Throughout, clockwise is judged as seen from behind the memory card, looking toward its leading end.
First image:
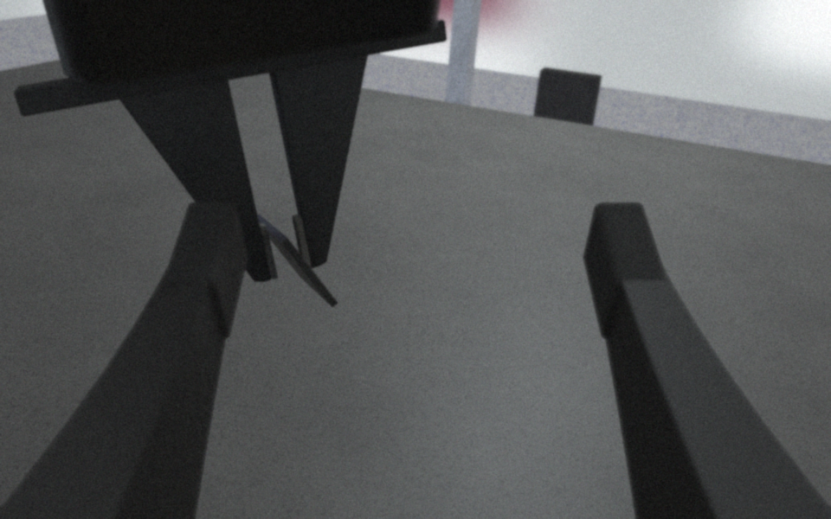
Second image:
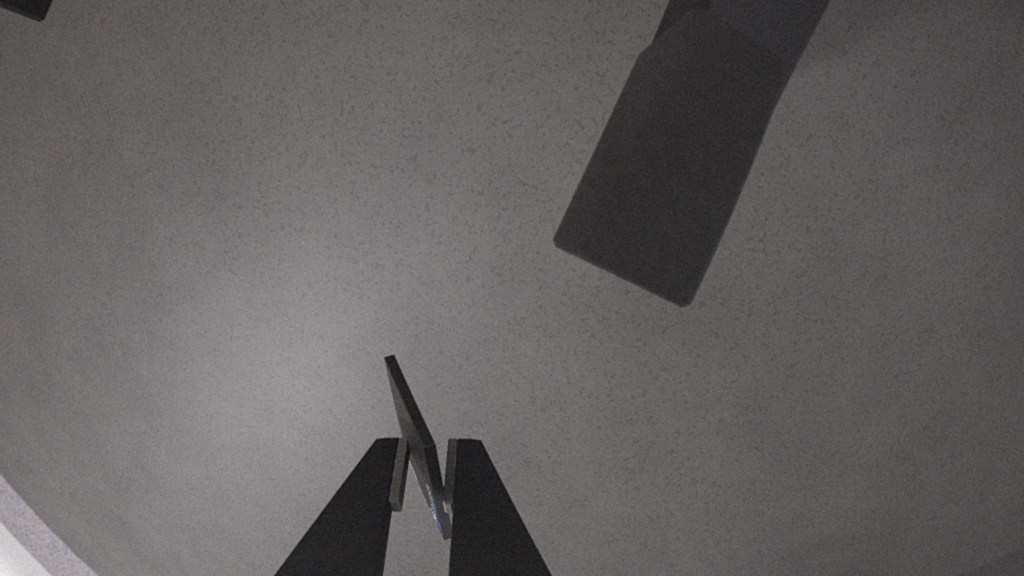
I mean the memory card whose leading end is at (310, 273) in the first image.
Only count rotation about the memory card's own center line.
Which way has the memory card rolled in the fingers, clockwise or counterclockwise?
Clockwise
